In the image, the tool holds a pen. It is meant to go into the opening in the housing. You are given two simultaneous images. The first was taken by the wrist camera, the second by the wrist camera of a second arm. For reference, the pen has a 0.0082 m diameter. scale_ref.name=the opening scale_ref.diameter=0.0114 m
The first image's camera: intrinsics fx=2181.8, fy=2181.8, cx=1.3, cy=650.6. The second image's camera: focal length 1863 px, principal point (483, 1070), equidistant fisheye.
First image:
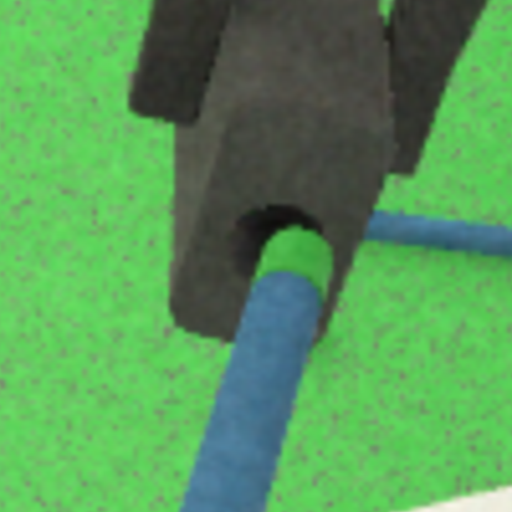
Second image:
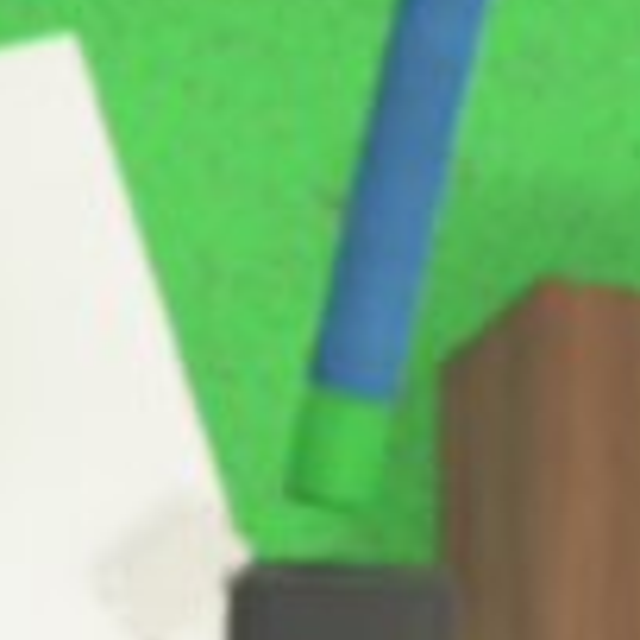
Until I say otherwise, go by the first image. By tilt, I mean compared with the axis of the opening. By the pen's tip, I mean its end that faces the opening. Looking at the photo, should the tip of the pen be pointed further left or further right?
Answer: It should be pointed further left.
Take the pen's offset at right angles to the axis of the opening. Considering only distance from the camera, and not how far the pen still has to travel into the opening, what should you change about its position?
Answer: Move it farther from the camera
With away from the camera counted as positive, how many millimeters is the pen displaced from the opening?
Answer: -2.7 mm
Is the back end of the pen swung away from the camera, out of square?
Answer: No
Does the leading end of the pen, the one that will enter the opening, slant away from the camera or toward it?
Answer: away
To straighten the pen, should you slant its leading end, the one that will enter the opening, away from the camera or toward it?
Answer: toward
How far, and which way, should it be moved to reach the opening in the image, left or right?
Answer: 2.7 mm left
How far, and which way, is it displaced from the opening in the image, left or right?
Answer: 2.7 mm right
